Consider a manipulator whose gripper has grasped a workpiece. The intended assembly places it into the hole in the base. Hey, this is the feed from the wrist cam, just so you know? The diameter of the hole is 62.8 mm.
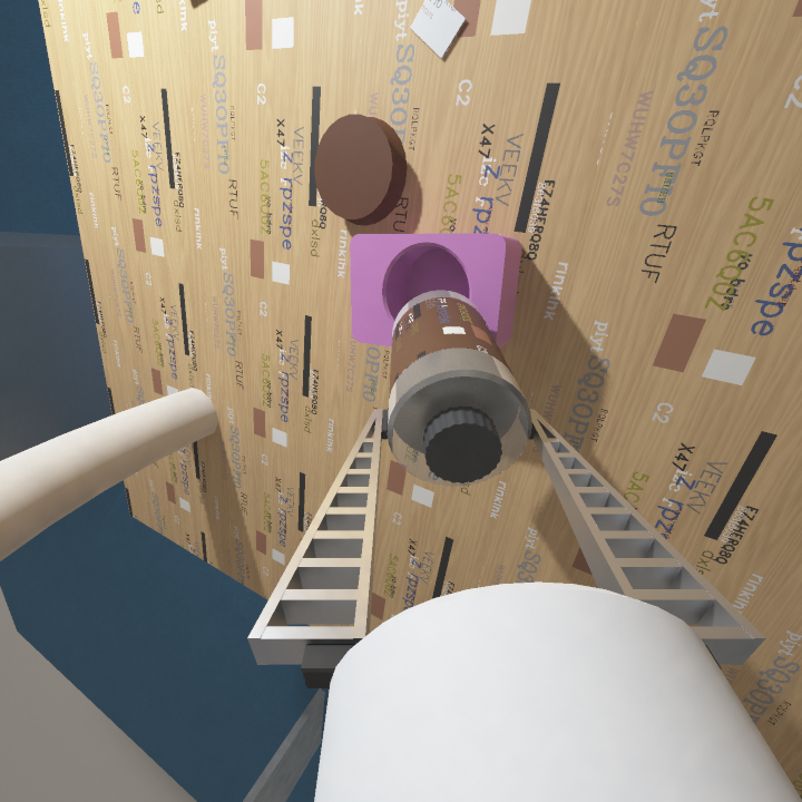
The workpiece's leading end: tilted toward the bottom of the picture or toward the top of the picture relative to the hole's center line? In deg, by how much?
20° up
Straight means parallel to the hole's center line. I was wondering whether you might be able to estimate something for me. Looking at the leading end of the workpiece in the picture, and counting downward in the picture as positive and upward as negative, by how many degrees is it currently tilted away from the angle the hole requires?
-20°
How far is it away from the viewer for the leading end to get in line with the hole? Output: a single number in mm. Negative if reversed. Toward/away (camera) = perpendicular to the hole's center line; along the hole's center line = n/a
7.8
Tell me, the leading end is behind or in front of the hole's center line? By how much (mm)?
7.8 mm in front
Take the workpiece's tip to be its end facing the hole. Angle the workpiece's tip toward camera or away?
toward
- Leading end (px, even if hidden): [438, 335]
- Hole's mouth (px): [424, 294]
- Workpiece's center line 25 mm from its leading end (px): [441, 351]
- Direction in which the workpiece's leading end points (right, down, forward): [0.00, -0.52, 0.85]
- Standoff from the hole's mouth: 13.9 mm
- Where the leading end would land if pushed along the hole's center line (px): [445, 332]
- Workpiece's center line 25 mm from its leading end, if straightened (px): [423, 341]
